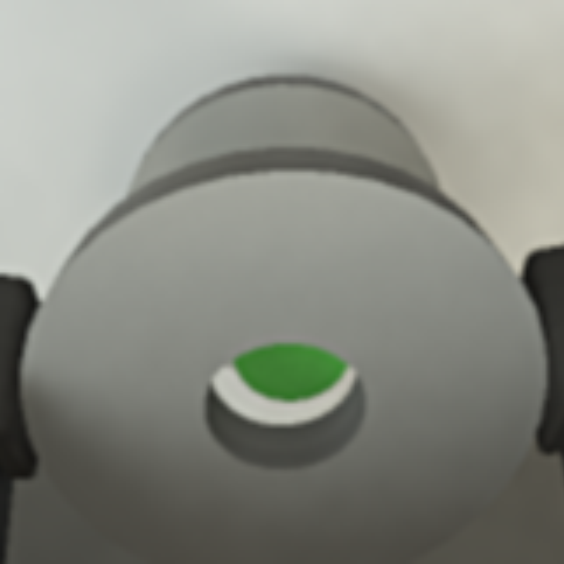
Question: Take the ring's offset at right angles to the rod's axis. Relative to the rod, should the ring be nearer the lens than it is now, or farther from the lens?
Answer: Farther
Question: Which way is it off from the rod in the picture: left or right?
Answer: Left
